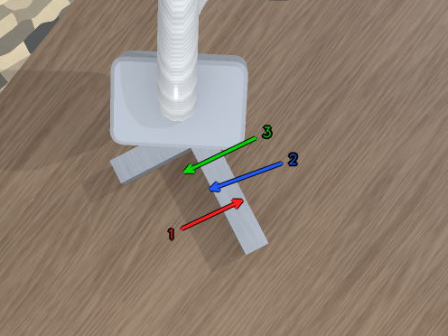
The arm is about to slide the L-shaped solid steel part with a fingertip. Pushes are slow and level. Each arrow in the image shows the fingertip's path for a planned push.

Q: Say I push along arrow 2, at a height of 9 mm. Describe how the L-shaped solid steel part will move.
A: It slides, and turns clockwise by about 20° (seen from above).
